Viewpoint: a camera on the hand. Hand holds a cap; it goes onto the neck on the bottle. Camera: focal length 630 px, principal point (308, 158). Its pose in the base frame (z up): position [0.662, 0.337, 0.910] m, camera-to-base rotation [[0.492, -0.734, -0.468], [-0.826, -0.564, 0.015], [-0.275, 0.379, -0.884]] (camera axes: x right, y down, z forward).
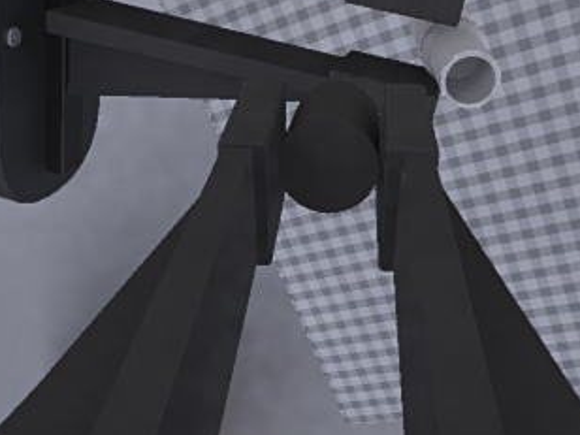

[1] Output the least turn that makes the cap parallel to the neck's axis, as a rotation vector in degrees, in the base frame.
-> [3, -1, 0]

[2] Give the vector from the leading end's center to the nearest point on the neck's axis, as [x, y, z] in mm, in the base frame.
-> [21.2, -18.2, -5.4]

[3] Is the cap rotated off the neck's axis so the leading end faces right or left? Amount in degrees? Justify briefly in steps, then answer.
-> Leading end at (337, 122)
20 mm back along its center line: (329, 156)
If it were straight, that would be at (333, 161)
The difference has a component of 3.0 px left
At about 5.51 px/mm, that's 3.0 / 5.51 = 0.5 mm
Its back end leans asin(0.5 / 20) = 1° that way, so its leading end points right
=> Right, 1°

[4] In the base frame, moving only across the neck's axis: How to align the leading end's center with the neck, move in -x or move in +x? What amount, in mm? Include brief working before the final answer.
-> Move right ≈ 28.4 mm, along [0.69, -0.69, -0.20]
Move away from the camera ≈ -2.1 mm, along [-0.71, -0.70, -0.06]
x: 28.4 × 0.69 + -2.1 × -0.71 = 21.1 mm
=> +x, 21.1 mm

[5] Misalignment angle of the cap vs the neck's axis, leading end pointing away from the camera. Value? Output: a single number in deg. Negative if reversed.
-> +3

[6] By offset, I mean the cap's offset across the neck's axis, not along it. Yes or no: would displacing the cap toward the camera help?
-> Yes

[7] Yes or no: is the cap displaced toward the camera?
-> No
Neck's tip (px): (470, 80)
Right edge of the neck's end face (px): (501, 74)
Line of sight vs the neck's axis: 19°
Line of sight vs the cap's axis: 19°
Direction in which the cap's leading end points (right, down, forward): [0.11, -0.36, 0.92]
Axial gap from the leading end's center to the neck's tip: 2.3 mm
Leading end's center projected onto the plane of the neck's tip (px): (337, 118)
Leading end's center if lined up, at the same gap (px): (472, 84)
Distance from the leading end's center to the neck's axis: 28.4 mm
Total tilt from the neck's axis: 3°
